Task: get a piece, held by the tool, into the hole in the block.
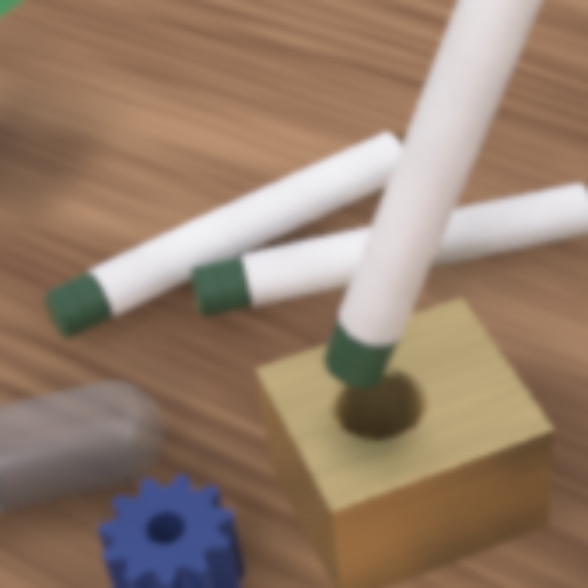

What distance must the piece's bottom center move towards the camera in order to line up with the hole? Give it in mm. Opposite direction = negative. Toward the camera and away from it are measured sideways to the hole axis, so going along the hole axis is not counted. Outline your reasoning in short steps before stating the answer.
Bottom at x=352, y=367, hole at x=378, y=403
Gap along the axis ≈ 6.5 mm
Pushed straight in, it lands at x=354, y=388
Its miss has a component of 17.0 px further from the camera
Scale that way ≈ 3.46 px/mm
Offset = 17.0 / 3.46 = 4.9 mm
So: 4.9
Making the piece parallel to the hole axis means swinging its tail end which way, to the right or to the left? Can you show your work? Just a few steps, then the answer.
Bottom at x=352, y=367
50 mm back along its center line: x=425, y=186
If it were straight, that would be at x=336, y=184
The difference has a component of 88.7 px to the right
At about 5.32 px/mm, that's 88.7 / 5.32 = 16.7 mm
Its tail end leans asin(16.7 / 50) = 20° that way, so its bottom points to the left
So: left
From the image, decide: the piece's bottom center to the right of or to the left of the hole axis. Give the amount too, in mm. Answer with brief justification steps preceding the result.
Bottom at x=352, y=367, hole at x=378, y=403
Gap along the axis ≈ 6.5 mm
Pushed straight in, it lands at x=354, y=388
Its miss has a component of 22.5 px to the left
Scale that way ≈ 4.71 px/mm
Offset = 22.5 / 4.71 = 4.8 mm
So: left, 4.8 mm
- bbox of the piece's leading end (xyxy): [326, 348, 379, 387]
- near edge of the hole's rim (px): x=381, y=437
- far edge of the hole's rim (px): x=375, y=371
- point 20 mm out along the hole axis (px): x=373, y=337
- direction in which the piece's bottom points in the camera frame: [-0.29, 0.65, 0.71]
